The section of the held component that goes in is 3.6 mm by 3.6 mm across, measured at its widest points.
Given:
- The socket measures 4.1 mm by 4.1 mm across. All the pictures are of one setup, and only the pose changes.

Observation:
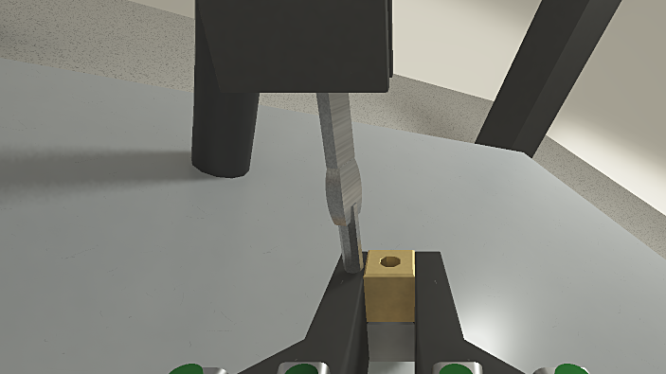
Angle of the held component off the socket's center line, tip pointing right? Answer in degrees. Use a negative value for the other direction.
2
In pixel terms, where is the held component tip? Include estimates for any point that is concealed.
[353, 268]
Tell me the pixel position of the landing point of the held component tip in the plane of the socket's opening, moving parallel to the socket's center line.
[353, 269]

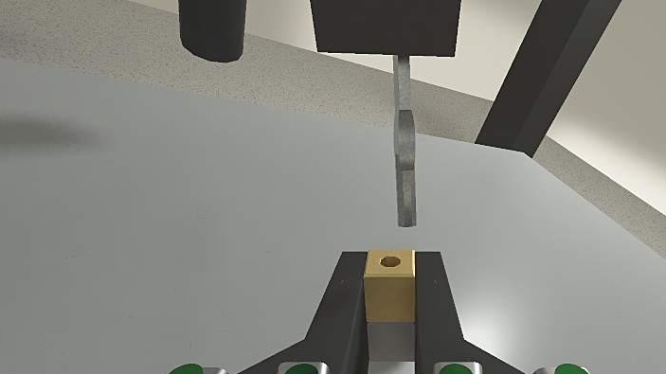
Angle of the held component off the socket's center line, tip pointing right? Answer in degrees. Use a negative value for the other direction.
1
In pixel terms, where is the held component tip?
[407, 225]
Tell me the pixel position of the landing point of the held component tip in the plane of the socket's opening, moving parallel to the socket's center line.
[407, 257]

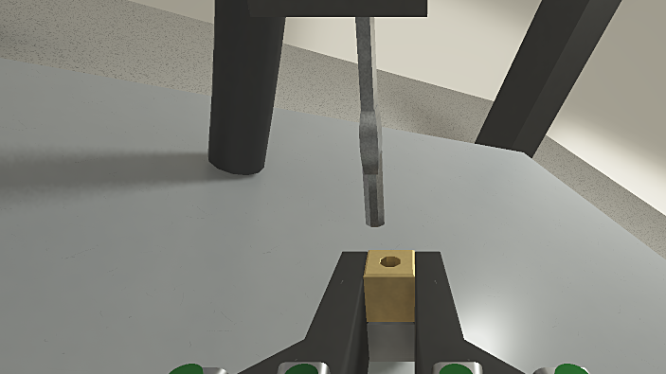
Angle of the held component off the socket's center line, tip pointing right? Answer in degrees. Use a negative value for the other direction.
0
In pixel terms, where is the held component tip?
[375, 223]
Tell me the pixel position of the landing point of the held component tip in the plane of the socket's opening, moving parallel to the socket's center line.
[377, 261]

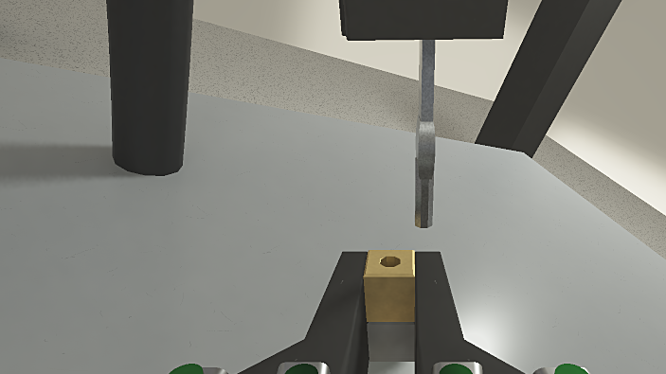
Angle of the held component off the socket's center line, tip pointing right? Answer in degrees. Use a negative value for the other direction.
0
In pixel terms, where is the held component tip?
[423, 224]
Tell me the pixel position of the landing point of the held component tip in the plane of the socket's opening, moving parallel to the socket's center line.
[422, 249]

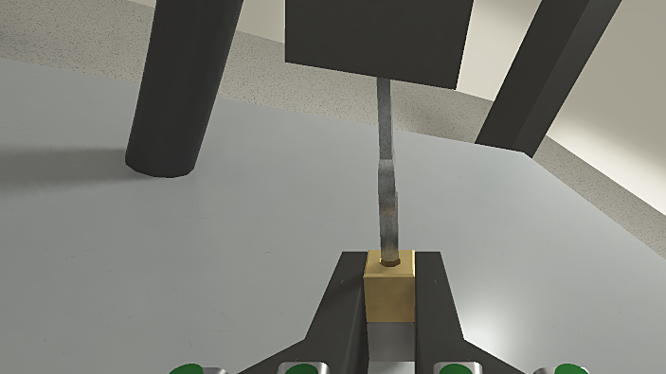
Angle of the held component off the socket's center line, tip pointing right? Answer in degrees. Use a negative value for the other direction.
0
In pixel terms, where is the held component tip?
[390, 257]
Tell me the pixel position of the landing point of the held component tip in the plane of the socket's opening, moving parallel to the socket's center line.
[390, 260]

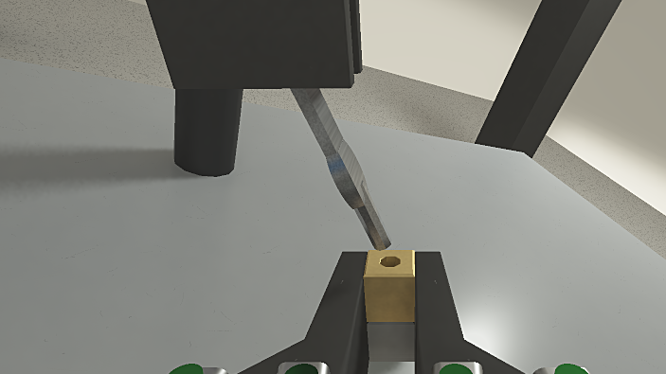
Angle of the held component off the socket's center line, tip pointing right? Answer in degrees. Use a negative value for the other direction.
21
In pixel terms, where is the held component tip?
[383, 245]
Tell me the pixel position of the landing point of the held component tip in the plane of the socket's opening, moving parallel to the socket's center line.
[384, 262]

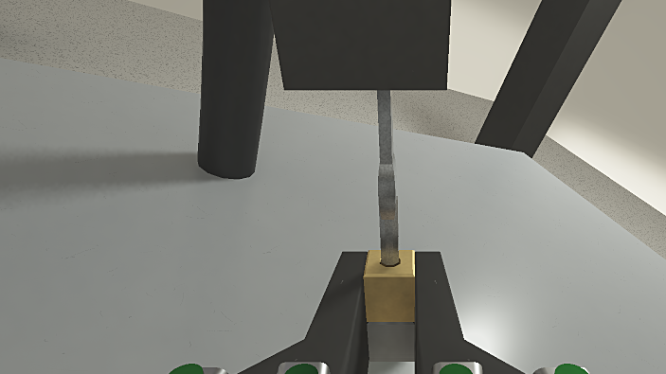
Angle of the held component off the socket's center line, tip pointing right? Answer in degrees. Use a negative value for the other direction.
0
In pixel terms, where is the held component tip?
[390, 260]
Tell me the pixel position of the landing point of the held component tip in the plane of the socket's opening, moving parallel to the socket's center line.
[390, 261]

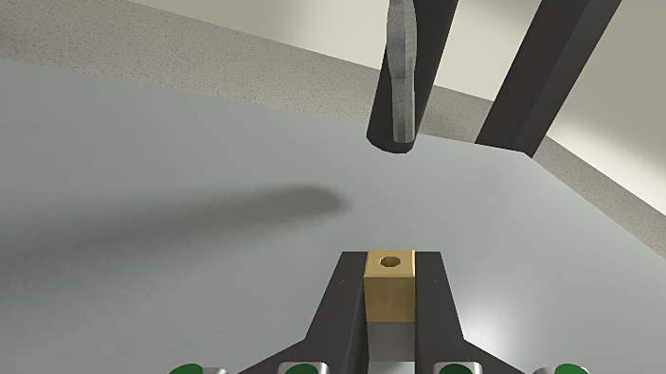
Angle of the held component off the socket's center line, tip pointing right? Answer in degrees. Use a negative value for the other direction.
0
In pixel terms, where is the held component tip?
[404, 140]
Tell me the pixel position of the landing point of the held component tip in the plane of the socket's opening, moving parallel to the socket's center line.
[404, 250]
